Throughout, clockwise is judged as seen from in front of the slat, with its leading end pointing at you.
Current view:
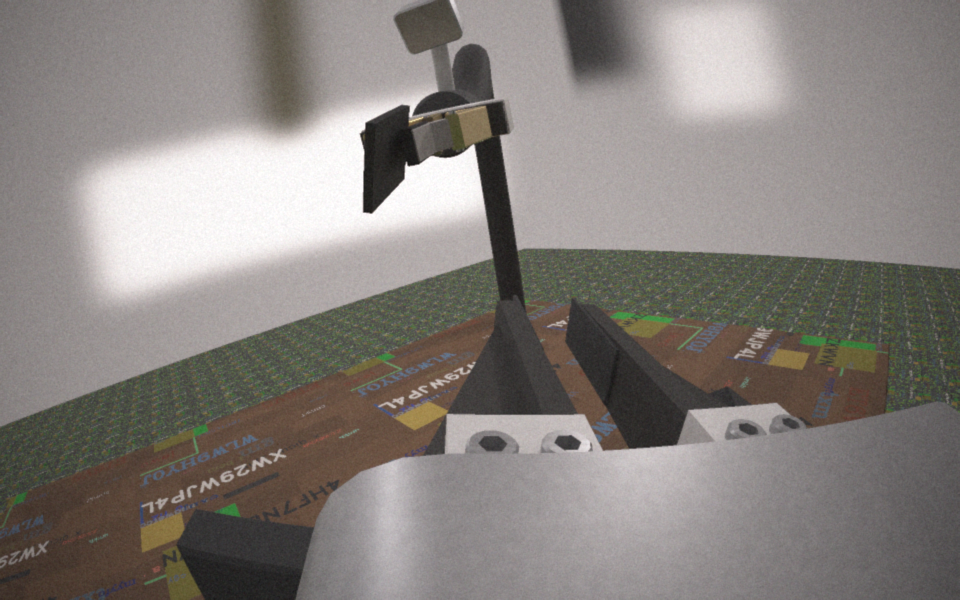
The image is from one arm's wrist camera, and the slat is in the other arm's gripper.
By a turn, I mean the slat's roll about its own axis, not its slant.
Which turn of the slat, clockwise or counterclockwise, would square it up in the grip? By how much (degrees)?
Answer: counterclockwise, 20°
